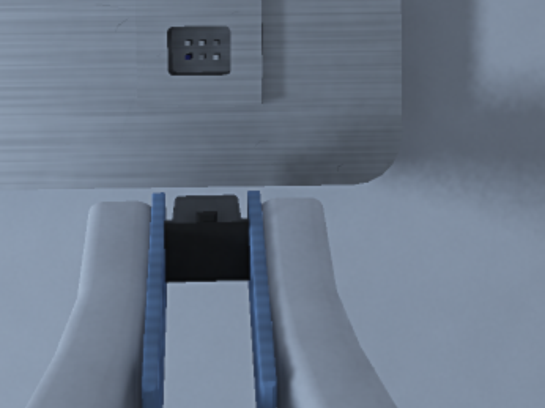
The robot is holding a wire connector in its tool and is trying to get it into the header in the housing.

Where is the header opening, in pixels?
[199, 50]
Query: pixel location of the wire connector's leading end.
[206, 219]
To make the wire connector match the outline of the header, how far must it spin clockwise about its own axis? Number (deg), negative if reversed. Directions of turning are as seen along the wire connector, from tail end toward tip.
0
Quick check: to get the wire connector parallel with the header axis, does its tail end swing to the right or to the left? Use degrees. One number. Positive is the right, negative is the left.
-3
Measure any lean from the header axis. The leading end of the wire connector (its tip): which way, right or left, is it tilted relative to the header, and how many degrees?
Left, 3°
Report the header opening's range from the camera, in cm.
16.2 cm
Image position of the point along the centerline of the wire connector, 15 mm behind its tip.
[207, 243]
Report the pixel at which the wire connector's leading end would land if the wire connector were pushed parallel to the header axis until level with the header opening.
[210, 206]
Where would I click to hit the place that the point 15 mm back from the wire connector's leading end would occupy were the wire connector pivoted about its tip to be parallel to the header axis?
[200, 242]
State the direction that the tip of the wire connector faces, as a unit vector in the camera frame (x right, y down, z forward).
[-0.06, -0.07, 1.00]
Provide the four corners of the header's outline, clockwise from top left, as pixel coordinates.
[166, 26], [230, 25], [231, 75], [167, 75]
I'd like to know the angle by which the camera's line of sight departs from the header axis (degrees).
4°
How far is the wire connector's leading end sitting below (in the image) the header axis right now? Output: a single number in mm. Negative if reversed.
22
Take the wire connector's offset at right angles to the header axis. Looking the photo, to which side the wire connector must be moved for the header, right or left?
Left
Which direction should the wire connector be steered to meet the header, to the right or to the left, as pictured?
It should be steered to the left.
